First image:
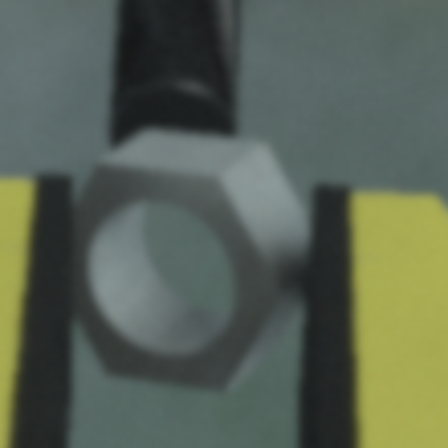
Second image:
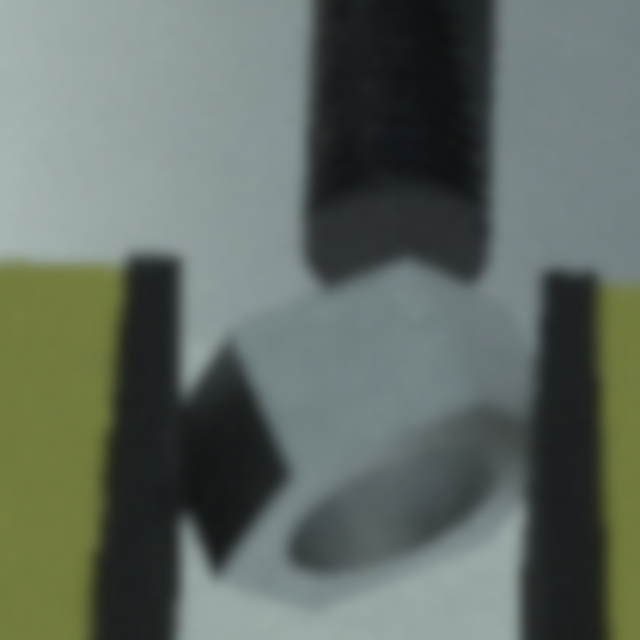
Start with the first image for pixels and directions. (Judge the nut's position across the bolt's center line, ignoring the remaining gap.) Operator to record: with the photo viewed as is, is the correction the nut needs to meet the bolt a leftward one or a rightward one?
Leftward
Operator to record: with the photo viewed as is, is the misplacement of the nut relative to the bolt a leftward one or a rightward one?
Rightward
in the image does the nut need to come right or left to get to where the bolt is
left
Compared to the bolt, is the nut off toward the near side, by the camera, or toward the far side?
Toward the far side, 1 mm.
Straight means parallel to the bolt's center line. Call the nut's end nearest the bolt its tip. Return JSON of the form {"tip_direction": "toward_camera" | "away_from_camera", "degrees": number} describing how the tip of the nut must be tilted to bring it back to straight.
{"tip_direction": "toward_camera", "degrees": 13}
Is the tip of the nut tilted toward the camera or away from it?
away
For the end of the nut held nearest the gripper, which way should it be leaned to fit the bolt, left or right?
right
